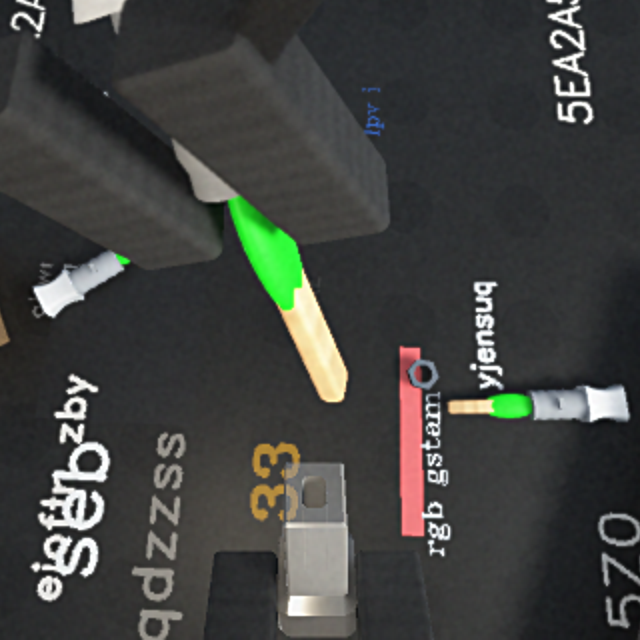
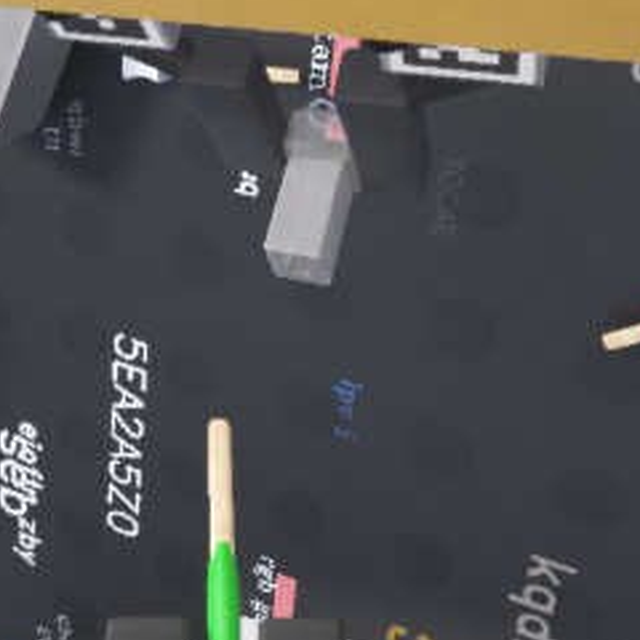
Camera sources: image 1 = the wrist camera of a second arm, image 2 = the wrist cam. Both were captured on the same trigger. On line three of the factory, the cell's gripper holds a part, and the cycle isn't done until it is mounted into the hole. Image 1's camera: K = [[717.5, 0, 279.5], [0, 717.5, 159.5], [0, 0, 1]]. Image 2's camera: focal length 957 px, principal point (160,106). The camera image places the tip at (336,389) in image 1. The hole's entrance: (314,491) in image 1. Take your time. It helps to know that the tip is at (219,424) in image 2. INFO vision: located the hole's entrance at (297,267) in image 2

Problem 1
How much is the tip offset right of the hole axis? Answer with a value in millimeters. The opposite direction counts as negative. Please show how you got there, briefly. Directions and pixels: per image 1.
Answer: Tip at (336,389), hole at (314,491)
Gap along the axis ≈ 25.0 mm
Pushed straight in, it lands at (337,535)
Its miss has a component of 22.0 px right
Scale that way ≈ 7.69 px/mm
Offset = 22.0 / 7.69 = 2.9 mm
Answer: 2.9
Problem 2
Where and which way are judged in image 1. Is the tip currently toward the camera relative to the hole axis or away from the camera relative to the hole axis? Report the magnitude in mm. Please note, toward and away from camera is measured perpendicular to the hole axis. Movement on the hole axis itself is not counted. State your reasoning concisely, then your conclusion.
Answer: Image 1: tip at (336,389), hole at (314,491)
Image 2: tip at (219,424), hole at (297,267)
Let g be the gap along the axis, d the offset away from image 1's camera, and s the offset to the right in image 1
s ≈ 2.9 mm
In image 1 it looks 10.2 mm out along the axis: 0.61 g + 0.79 d - 0.02 s = 10.2
In image 2 it looks 21.3 mm out along the axis: 0.93 g + 0.36 d + 0.09 s = 21.3
Solving: g = 25.1 mm, d = -6.4 mm
Answer: 6.4 mm toward
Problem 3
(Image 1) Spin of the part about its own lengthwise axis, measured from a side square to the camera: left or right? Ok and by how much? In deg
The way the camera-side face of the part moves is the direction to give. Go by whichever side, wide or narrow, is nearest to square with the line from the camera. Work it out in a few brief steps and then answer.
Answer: Across its tip, its midline runs from (327,390) to (345,388)
Square to the camera, that would run from (327,393) to (344,385)
So it's rolled about 28° left
Answer: 28° left
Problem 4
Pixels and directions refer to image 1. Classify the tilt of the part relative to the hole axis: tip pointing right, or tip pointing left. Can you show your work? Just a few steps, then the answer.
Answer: Tip at (336,389)
20 mm back along its center line: (271,246)
If it were straight, that would be at (334,238)
The difference has a component of 63.3 px left
At about 10.24 px/mm, that's 63.3 / 10.24 = 6.2 mm
Its tail end leans asin(6.2 / 20) = 18° that way, so its tip points right
Answer: Right
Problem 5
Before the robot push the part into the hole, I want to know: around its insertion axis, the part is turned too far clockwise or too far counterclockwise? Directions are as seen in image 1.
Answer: Too far clockwise
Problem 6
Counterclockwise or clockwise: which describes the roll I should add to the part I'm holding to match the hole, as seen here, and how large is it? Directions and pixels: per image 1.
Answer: Counterclockwise, 12°.
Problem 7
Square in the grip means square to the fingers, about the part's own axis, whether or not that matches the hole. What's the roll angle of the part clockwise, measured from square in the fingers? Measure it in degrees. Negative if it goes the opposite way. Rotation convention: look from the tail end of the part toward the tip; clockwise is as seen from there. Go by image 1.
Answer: 0
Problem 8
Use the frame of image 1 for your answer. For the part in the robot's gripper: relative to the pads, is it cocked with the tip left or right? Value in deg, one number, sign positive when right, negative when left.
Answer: 0
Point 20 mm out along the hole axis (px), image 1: (311,381)
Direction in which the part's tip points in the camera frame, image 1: [0.35, 0.84, 0.42]
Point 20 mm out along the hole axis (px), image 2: (260,405)
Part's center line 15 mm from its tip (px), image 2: (222,554)
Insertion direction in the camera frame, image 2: [0.31, -0.83, 0.47]
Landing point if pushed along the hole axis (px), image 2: (270,244)
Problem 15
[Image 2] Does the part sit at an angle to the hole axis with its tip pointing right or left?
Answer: Left
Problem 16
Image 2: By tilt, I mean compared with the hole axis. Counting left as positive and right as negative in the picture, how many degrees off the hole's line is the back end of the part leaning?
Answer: -17°
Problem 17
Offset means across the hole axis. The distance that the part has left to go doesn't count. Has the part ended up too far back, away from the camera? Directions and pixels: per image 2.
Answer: No
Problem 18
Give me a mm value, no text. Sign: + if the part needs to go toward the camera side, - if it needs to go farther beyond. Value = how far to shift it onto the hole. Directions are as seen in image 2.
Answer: -5.3
